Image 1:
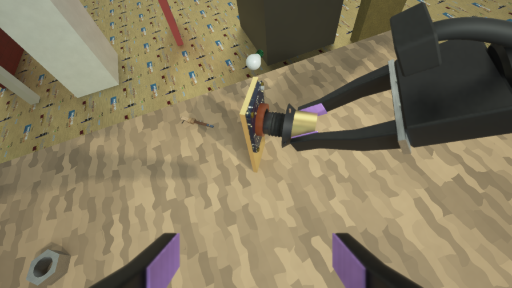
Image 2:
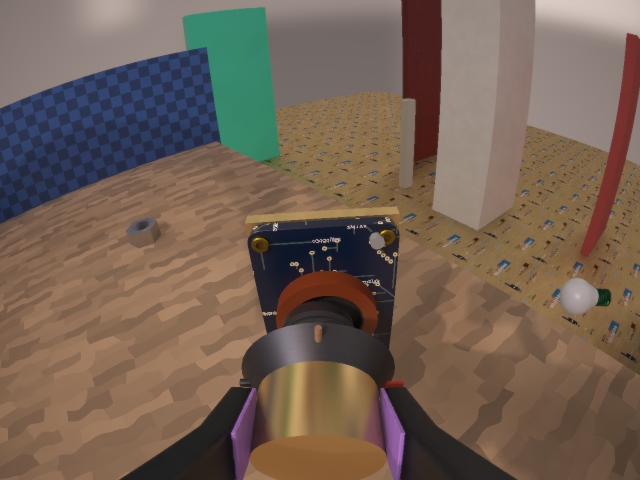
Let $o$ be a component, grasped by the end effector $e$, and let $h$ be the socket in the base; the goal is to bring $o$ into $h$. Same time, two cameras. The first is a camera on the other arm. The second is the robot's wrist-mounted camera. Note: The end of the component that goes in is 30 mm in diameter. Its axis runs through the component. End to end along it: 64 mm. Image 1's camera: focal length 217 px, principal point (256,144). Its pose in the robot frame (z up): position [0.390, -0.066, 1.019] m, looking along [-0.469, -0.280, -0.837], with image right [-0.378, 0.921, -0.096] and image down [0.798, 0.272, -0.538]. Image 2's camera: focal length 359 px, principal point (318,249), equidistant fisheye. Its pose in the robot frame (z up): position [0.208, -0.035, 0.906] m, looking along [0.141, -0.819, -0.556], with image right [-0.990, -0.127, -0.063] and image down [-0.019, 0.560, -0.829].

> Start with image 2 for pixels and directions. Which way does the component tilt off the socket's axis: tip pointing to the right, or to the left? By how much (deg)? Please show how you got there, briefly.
Tip at (318,325)
50 mm back along its center line: (318,428)
If it were straight, that would be at (320,429)
The difference has a component of 2.2 px to the left
At about 2.98 px/mm, that's 2.2 / 2.98 = 0.7 mm
Its tail end leans asin(0.7 / 50) = 1° that way, so its tip points to the right
Answer: right, 1°
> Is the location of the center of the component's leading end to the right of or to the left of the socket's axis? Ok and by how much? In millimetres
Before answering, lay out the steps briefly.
Tip at (318,325), socket at (327,323)
Gap along the axis ≈ 0.4 mm
Pushed straight in, it lands at (318,324)
Its miss has a component of 8.9 px to the left
Scale that way ≈ 2.32 px/mm
Offset = 8.9 / 2.32 = 3.8 mm
Answer: left, 3.8 mm
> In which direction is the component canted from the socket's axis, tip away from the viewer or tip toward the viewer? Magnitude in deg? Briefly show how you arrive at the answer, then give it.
If it were straight, the component would be seen about 46° from end-on
It's seen about 45° from end-on
Its tail end leans 46 - 45 = 1° toward the viewer, so its tip points away from the viewer
Answer: away, 1°
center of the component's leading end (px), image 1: (265,123)
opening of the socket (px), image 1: (265,120)
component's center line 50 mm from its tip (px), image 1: (303,128)
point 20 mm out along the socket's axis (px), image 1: (280,122)
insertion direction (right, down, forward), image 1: [-0.97, -0.16, 0.21]
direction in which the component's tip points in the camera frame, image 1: [-0.96, -0.16, 0.23]
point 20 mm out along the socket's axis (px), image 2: (328,359)
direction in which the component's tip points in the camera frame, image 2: [0.00, -0.55, 0.84]
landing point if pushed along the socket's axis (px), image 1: (265,122)
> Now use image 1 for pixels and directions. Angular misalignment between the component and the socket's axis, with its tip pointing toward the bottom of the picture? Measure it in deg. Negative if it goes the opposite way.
0
